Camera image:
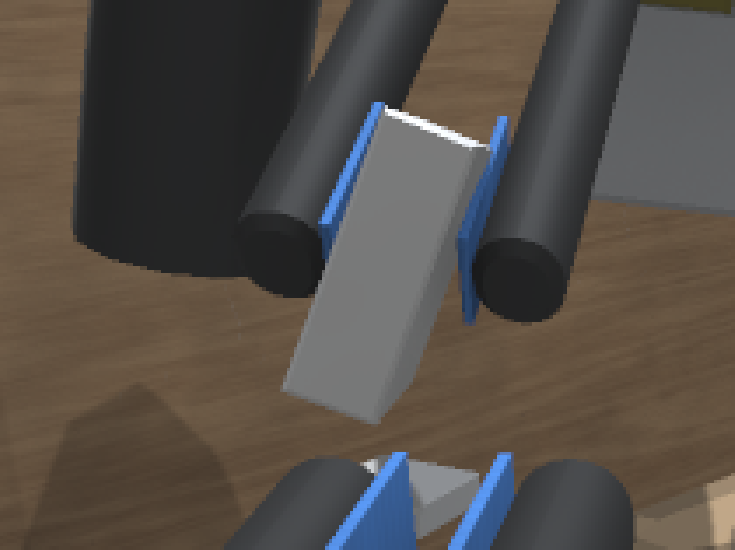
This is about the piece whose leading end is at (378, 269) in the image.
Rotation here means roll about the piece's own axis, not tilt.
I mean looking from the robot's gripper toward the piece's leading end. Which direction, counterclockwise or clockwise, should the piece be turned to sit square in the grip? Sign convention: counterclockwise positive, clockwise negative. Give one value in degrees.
-16

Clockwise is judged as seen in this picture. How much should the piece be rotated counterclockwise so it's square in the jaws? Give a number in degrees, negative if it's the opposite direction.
16

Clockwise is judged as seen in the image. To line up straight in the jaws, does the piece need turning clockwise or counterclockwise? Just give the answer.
Counterclockwise
